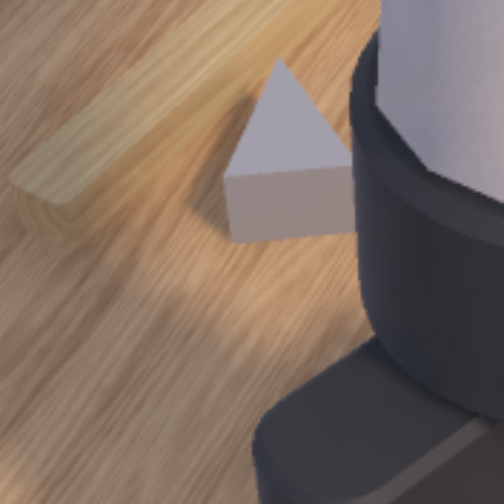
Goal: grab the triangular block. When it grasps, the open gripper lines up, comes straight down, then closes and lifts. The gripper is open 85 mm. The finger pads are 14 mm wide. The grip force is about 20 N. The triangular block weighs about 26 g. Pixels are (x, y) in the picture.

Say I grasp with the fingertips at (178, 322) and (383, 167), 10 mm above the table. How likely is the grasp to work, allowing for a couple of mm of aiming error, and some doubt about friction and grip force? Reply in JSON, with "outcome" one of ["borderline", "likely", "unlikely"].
{"outcome": "borderline"}
